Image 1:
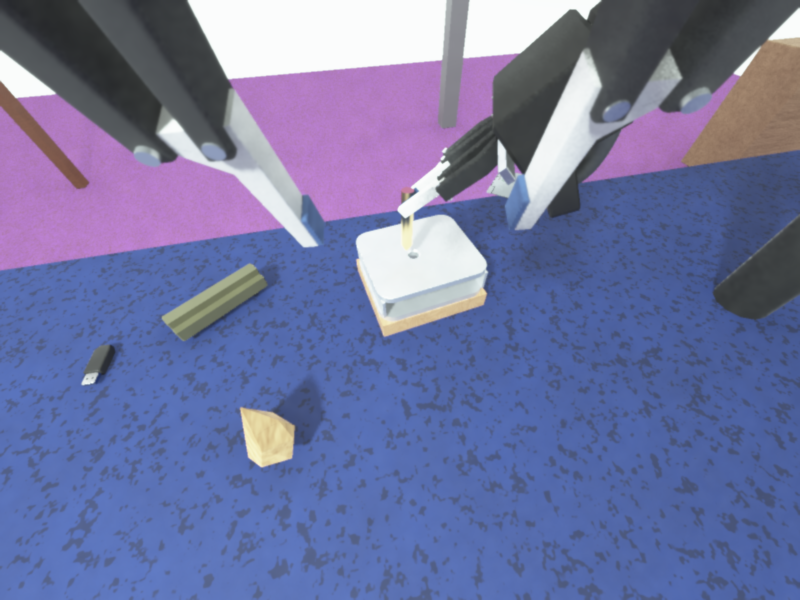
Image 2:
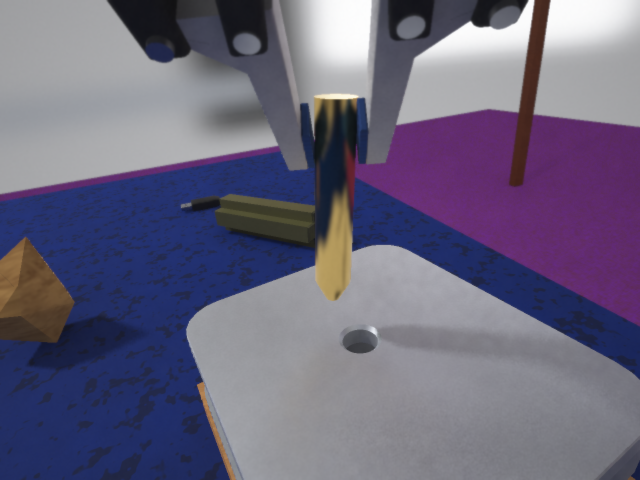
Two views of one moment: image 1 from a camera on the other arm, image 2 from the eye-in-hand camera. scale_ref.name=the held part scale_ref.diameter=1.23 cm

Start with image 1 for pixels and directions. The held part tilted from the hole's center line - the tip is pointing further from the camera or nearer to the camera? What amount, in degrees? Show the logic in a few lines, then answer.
If it were straight, the held part would be seen about 48° from end-on
It's seen about 53° from end-on
Its top leans 53 - 48 = 5° further from the camera, so its tip points nearer to the camera
Answer: nearer, 5°

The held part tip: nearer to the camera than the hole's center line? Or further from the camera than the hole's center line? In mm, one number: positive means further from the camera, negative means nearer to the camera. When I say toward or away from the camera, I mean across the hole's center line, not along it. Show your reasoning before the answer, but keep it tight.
Image 1: tip at [406, 249], hole at [413, 254]
Image 2: tip at [332, 296], hole at [360, 338]
Let g be the gap along the axis, d the offset away from image 1's camera, and s the offset to the right in image 1
s ≈ -7.7 mm
In image 1 it looks 5.2 mm out along the axis: 0.74 g + 0.68 d + 0.01 s = 5.2
In image 2 it looks -8.9 mm across the axis (right is positive): 0.98 d + 0.2 s = -8.9
Solving: g = 14.0 mm, d = -7.5 mm
Answer: -7.5

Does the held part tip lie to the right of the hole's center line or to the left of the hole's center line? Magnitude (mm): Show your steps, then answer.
Tip at [406, 249], hole at [413, 254]
Gap along the axis ≈ 14.0 mm
Pushed straight in, it lands at [406, 258]
Its miss has a component of 6.8 px to the left
Scale that way ≈ 0.89 px/mm
Offset = 6.8 / 0.89 = 7.6 mm
Answer: left, 7.6 mm
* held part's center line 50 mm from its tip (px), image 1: [407, 207]
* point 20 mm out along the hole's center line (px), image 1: [413, 240]
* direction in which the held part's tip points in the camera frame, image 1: [0.00, 0.70, 0.71]
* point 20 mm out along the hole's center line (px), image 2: [357, 291]
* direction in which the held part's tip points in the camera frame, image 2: [0.00, 0.89, 0.45]
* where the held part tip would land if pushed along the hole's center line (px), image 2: [335, 327]

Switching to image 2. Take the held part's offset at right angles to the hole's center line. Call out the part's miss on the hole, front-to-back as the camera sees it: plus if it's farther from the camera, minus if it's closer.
+6.3 mm

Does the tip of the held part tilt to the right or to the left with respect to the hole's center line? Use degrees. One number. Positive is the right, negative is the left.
-5

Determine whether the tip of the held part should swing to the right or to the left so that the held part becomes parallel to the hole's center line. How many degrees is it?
right, 5°
